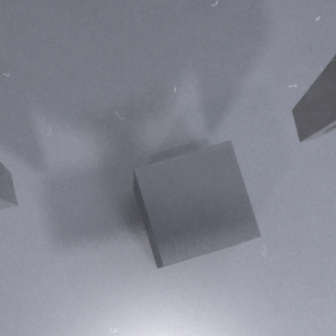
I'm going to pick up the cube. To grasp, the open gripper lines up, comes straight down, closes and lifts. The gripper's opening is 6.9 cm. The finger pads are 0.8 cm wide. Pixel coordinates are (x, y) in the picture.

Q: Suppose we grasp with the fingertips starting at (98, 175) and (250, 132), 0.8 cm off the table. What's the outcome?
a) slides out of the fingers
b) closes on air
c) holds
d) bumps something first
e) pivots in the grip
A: b
